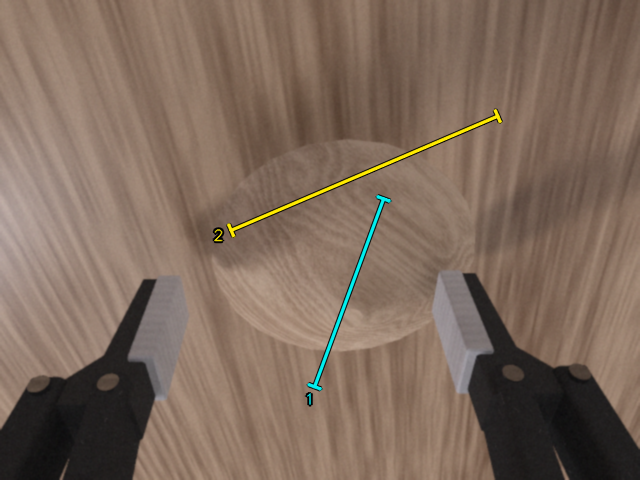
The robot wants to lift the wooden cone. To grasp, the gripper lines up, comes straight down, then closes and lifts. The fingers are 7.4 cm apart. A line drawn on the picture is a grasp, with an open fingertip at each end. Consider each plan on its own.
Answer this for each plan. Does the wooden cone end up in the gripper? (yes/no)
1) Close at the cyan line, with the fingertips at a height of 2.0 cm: no
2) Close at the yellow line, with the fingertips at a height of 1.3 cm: no
